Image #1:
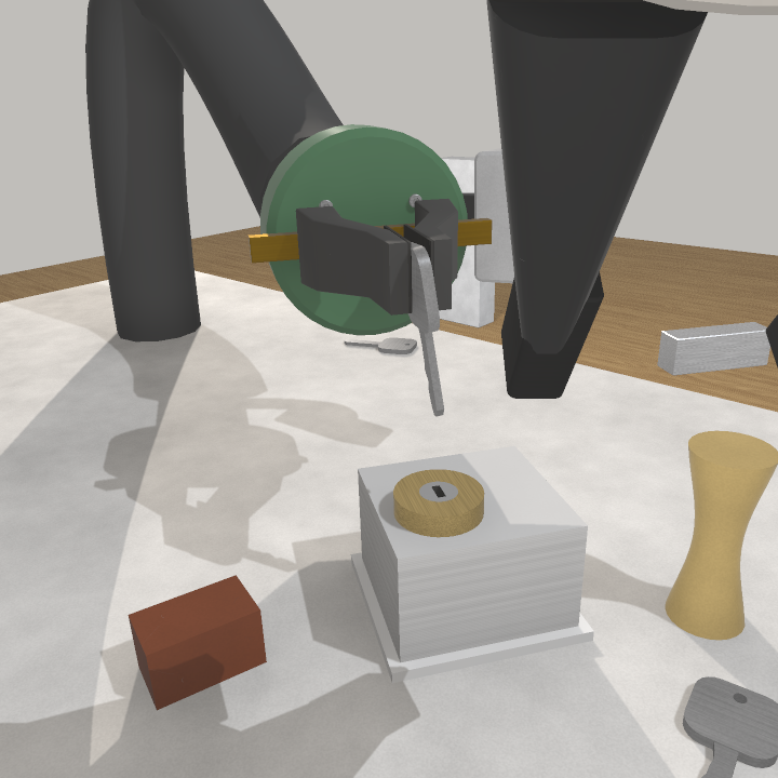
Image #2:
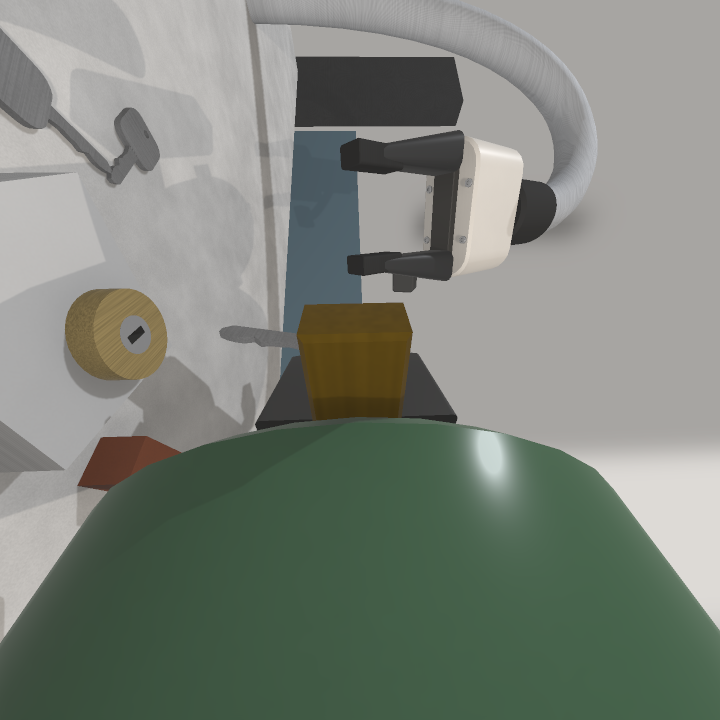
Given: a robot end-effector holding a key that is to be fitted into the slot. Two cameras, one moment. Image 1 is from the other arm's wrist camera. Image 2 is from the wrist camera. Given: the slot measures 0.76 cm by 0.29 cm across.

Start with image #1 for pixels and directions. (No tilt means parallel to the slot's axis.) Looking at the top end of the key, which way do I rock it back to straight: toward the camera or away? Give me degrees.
Toward the camera, 2°
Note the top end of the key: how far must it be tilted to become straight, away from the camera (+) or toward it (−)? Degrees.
-2°
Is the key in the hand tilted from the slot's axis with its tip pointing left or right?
Right
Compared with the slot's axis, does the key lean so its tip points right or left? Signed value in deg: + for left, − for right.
-9
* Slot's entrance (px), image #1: (438, 491)
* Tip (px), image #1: (438, 414)
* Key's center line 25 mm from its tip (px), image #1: (426, 341)
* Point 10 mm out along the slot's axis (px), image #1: (438, 465)
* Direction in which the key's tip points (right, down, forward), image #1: [0.17, 0.93, 0.33]
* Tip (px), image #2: (221, 332)
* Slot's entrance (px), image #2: (136, 334)
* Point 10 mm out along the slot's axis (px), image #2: (166, 334)
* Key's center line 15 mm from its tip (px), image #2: (264, 338)
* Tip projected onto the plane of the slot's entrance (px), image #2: (136, 334)
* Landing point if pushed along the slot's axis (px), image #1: (438, 491)
